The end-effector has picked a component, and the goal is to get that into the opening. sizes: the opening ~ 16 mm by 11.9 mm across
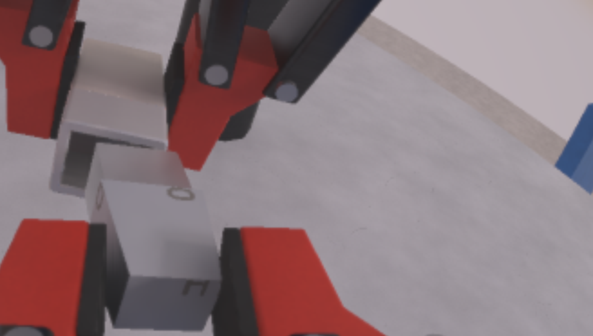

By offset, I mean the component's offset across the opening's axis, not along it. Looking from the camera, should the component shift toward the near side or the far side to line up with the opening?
Far side
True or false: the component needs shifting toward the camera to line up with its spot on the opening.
False
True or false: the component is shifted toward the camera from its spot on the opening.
True
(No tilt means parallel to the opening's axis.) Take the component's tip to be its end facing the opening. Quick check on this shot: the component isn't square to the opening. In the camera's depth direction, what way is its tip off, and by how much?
Toward the camera, 2°
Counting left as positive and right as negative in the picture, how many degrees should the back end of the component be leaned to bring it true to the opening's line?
11°
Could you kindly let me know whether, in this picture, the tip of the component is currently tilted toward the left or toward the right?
The tip is tilted toward the left.
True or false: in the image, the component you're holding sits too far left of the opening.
False
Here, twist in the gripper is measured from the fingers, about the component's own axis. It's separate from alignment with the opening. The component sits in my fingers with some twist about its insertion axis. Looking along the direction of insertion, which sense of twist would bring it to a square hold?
Counterclockwise
